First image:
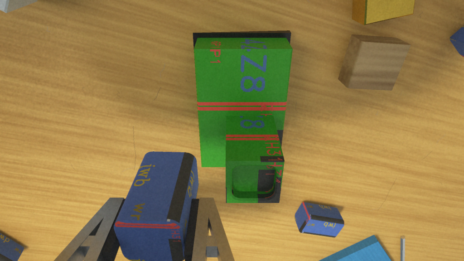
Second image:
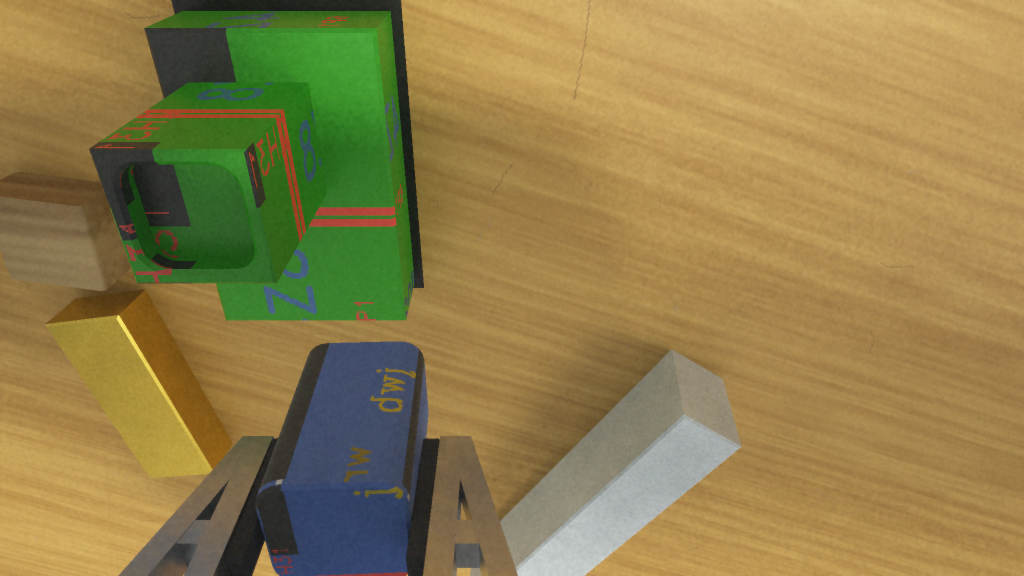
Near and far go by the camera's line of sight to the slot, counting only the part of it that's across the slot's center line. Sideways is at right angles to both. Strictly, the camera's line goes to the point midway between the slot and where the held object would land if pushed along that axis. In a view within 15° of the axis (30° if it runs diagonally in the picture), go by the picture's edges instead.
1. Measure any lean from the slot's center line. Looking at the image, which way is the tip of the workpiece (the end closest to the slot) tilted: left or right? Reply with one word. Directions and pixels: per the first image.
right
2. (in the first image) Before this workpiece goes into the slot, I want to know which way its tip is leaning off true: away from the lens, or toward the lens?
Toward the lens
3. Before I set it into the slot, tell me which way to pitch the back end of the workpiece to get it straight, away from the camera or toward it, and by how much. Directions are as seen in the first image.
Toward the camera by 2°
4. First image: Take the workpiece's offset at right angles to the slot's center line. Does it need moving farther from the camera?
Yes.
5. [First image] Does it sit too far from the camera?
No.
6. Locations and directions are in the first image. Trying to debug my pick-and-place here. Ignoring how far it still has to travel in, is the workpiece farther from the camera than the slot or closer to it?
Closer
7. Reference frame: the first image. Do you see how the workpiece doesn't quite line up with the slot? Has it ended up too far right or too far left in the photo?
It's ended up too far left.
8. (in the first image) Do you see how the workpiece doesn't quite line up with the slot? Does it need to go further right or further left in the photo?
It needs to go further right.
